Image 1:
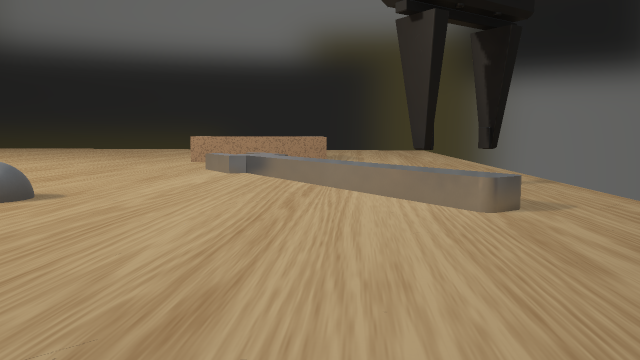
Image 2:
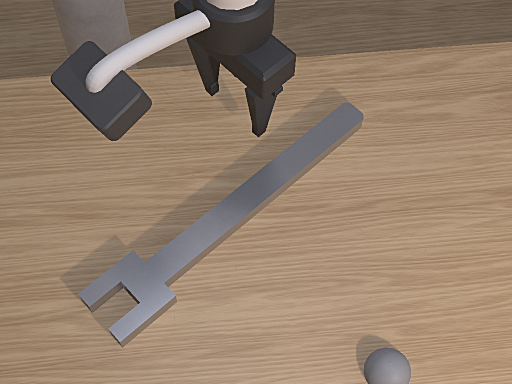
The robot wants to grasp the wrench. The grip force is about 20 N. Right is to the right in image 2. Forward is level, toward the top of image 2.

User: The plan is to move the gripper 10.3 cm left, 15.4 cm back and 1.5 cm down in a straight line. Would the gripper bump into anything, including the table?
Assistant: Yes
